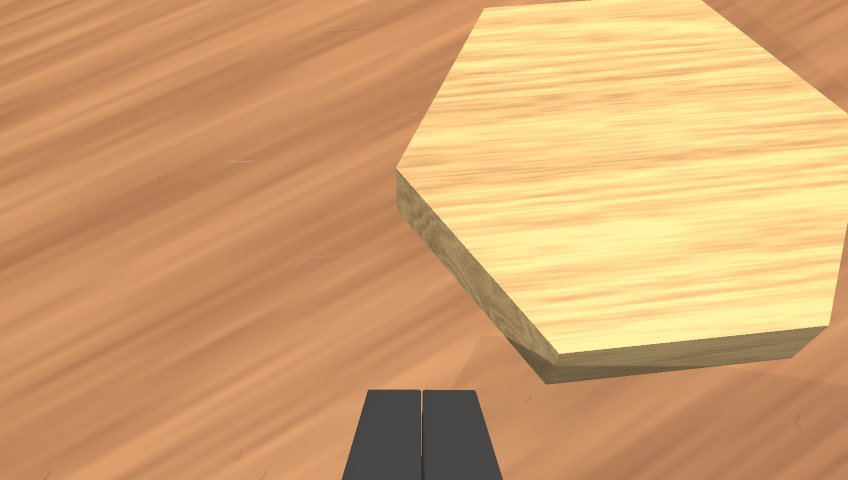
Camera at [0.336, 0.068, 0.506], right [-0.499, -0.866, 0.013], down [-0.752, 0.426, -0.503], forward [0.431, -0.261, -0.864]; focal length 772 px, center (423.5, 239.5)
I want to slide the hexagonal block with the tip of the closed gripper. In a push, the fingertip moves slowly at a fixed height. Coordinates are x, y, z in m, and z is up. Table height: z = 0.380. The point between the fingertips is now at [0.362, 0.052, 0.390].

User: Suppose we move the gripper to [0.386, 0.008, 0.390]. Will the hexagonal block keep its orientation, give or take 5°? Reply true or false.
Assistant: true

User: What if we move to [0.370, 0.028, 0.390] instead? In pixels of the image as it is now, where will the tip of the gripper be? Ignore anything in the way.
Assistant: [522, 336]
